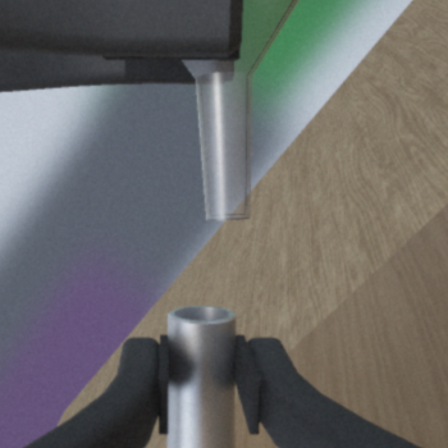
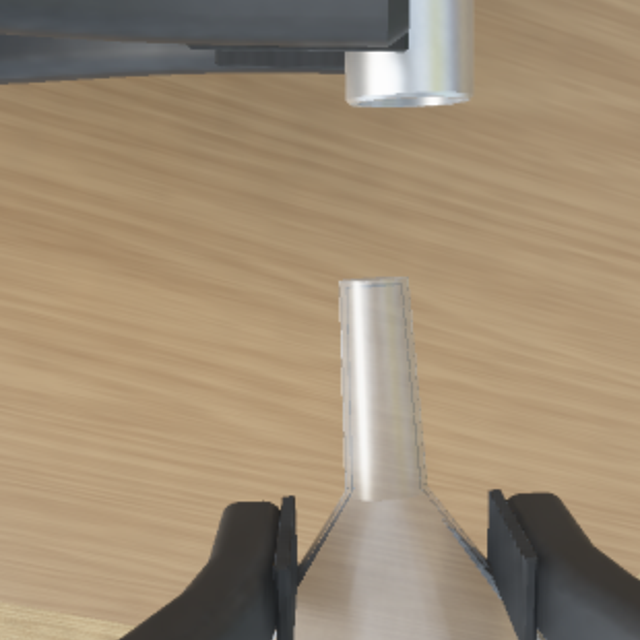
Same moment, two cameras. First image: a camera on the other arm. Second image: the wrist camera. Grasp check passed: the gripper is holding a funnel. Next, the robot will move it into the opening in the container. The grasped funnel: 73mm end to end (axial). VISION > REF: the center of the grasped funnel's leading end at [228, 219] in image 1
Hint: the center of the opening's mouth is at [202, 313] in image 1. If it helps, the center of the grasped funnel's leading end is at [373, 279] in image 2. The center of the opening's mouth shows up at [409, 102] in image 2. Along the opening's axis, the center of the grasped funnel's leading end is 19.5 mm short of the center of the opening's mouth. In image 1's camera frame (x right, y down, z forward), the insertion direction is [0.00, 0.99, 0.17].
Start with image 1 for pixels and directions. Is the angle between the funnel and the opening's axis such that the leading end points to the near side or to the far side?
Near side
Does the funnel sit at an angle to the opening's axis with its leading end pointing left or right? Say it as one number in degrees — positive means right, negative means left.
3
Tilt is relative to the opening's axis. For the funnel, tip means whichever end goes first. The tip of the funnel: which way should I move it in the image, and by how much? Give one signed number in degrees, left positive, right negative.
3°
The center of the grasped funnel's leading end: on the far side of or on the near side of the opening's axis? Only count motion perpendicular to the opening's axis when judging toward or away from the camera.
Near side
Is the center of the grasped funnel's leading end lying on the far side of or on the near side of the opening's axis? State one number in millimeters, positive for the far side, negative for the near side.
-4
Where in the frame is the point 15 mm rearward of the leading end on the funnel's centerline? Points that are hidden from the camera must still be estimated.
[225, 138]
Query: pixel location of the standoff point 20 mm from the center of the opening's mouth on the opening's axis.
[202, 214]
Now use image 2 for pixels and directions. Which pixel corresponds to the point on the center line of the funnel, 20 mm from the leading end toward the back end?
[383, 442]
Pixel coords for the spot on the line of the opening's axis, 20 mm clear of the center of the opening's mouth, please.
[413, 285]
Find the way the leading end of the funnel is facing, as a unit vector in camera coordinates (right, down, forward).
[-0.07, -0.98, -0.19]
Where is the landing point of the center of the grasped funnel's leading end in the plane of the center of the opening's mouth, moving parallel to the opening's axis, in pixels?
[368, 107]
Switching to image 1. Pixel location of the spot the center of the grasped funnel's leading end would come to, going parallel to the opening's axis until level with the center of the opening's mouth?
[226, 319]
